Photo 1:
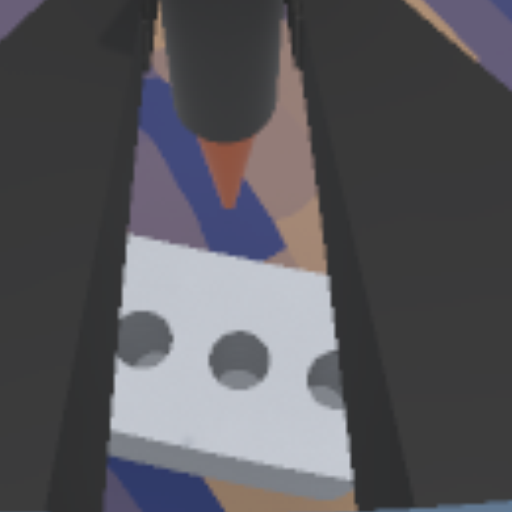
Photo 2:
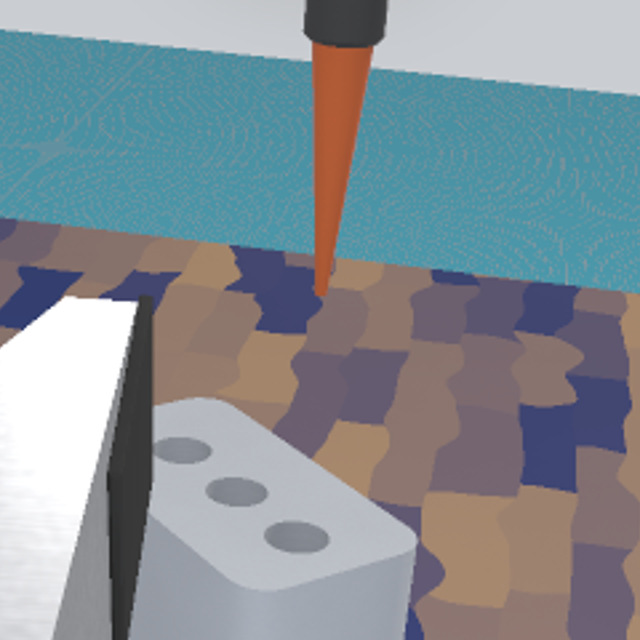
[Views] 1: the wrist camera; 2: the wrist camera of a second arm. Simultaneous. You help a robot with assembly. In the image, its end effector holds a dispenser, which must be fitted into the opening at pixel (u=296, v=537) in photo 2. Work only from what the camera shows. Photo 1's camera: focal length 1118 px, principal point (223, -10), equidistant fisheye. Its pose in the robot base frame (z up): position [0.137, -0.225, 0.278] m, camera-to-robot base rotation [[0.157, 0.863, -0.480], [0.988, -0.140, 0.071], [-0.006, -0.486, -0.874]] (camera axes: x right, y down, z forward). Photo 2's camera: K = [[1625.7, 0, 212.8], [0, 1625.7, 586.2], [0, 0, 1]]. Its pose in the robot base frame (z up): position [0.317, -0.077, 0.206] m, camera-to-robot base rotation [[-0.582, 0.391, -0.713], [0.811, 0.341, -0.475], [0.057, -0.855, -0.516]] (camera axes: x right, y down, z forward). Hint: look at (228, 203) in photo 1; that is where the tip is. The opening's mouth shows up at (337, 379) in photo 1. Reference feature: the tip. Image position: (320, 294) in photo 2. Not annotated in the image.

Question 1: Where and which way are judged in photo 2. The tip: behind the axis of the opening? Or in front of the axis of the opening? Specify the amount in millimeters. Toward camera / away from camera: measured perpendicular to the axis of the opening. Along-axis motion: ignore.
behind, 32 mm
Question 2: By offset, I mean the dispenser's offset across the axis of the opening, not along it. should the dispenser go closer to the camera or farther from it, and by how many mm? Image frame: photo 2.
closer to the camera, 32 mm
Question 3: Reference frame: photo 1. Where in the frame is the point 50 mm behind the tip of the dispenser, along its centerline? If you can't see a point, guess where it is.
(224, 77)
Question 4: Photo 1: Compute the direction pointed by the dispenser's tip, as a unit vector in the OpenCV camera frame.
[0.02, 0.48, 0.87]
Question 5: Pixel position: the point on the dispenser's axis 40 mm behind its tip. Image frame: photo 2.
(341, 62)
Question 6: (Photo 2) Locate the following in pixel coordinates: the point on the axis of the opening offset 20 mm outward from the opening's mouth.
(307, 430)
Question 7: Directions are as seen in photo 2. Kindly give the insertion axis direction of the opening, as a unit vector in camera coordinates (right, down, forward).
[-0.06, 0.85, 0.52]
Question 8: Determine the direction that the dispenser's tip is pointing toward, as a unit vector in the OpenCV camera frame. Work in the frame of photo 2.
[-0.05, 0.86, 0.51]
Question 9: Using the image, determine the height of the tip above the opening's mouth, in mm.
32 mm
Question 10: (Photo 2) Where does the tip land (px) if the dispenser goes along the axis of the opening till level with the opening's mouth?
(305, 455)
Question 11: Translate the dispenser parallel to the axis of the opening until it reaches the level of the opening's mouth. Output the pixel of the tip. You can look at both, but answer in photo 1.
(229, 255)
